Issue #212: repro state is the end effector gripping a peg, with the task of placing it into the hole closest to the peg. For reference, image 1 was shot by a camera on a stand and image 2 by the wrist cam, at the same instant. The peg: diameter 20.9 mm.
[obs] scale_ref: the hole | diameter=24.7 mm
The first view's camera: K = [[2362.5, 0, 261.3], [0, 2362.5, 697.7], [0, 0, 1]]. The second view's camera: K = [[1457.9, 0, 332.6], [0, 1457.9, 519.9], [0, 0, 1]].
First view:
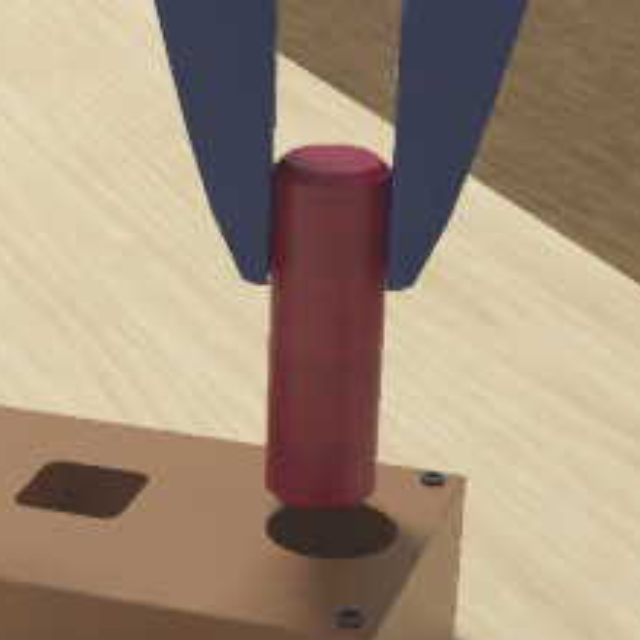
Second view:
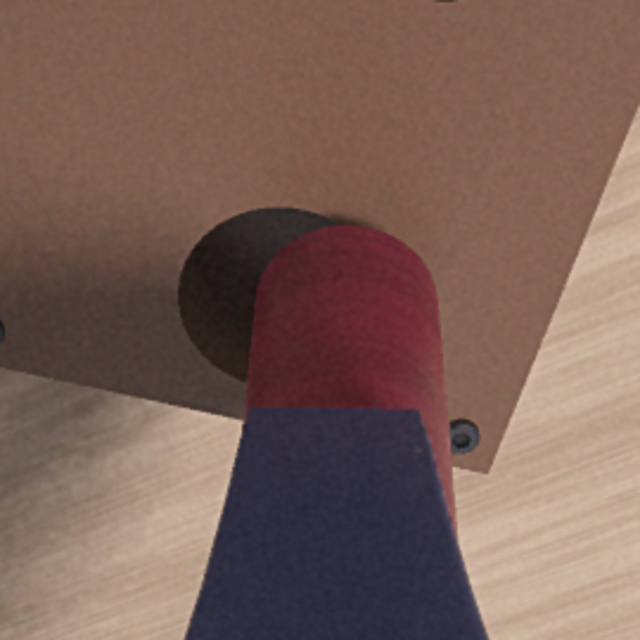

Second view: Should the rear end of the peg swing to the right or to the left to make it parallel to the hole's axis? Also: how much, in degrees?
0 degrees
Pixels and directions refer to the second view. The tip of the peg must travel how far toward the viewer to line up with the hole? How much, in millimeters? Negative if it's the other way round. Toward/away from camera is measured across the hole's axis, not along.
-3.0
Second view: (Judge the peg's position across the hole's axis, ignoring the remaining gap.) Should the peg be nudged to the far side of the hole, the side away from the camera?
Yes
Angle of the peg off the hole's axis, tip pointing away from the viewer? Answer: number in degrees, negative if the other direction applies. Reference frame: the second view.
0
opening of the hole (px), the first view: [331, 528]
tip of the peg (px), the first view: [319, 492]
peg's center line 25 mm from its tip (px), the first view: [324, 368]
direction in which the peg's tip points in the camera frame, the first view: [-0.02, 0.86, 0.51]
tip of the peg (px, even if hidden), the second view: [347, 299]
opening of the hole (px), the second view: [281, 302]
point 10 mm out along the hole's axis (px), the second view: [278, 347]
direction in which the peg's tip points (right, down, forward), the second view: [0.01, -0.63, 0.78]
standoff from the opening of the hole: 3.6 mm
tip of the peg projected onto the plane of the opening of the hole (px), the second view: [347, 283]
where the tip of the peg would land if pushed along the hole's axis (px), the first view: [319, 510]
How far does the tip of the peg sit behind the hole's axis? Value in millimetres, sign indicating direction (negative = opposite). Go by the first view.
+7.7
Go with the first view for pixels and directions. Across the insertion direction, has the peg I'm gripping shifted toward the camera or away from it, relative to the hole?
It has shifted away from the camera.
